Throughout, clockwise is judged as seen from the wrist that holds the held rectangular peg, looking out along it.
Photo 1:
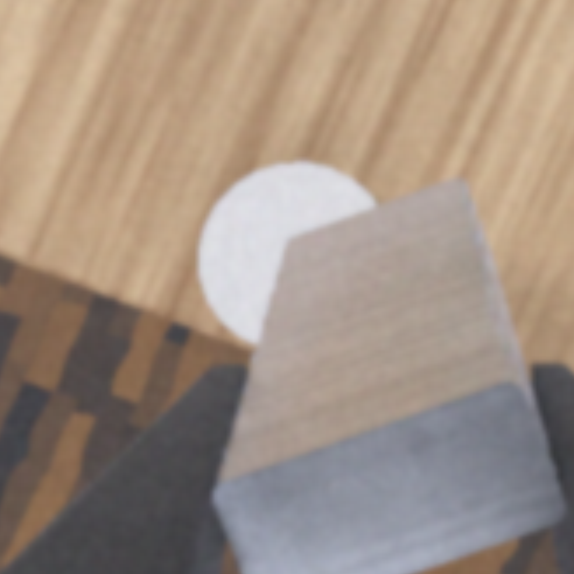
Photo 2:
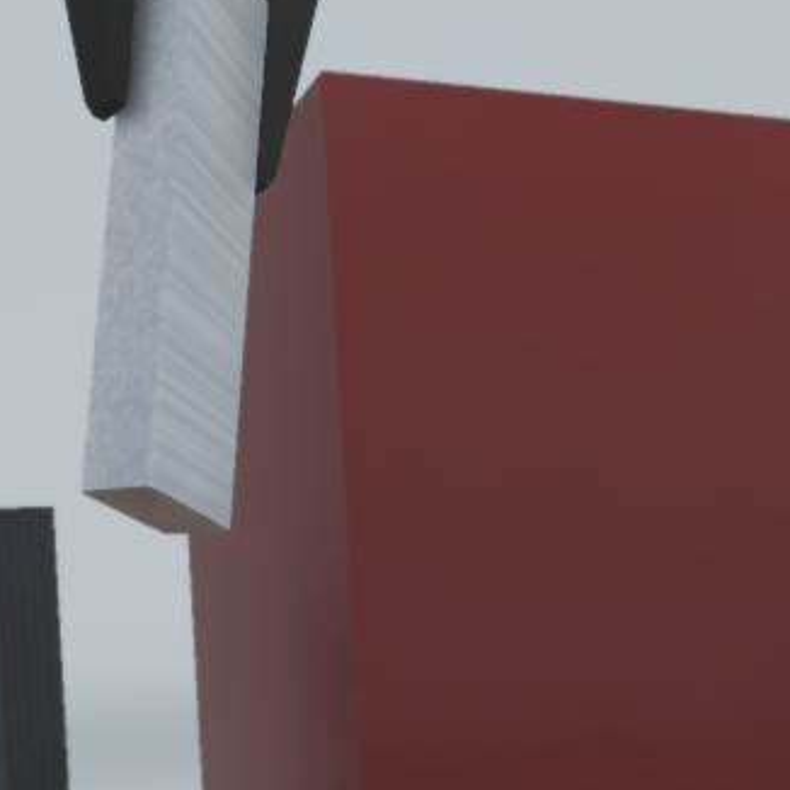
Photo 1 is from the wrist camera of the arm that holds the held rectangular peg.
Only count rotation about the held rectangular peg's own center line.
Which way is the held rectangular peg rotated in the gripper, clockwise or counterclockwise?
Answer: Counterclockwise
